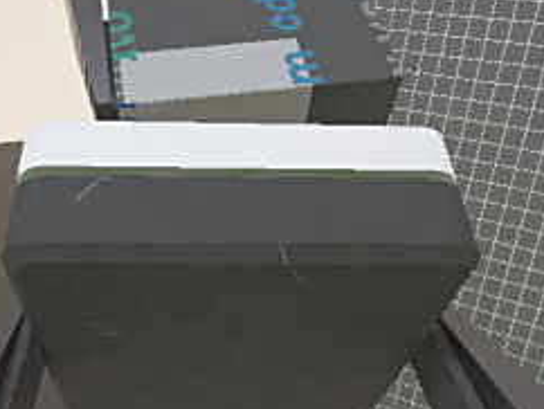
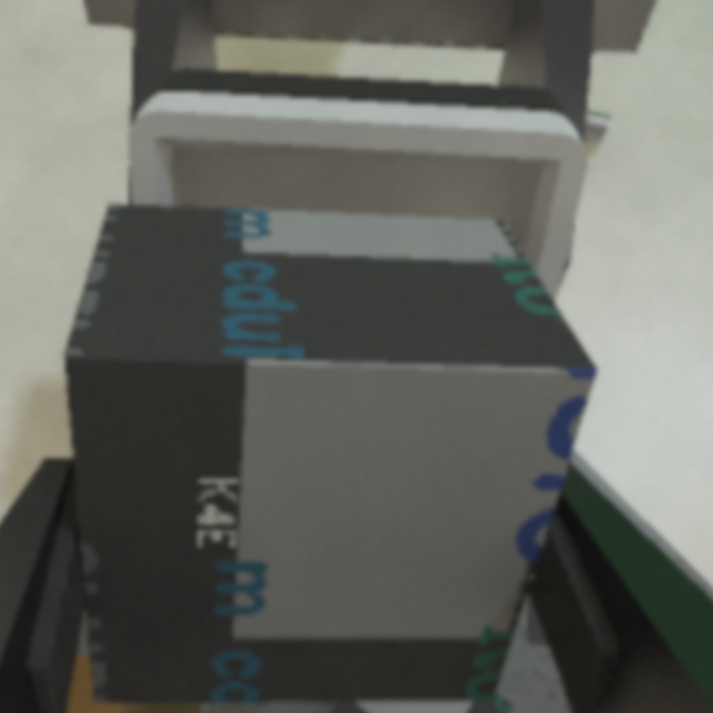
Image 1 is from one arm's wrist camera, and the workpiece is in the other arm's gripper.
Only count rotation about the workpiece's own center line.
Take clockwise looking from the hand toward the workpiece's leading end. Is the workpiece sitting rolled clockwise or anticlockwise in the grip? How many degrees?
Clockwise, 2°
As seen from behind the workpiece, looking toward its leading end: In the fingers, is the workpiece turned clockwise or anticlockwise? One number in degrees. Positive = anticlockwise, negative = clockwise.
-2
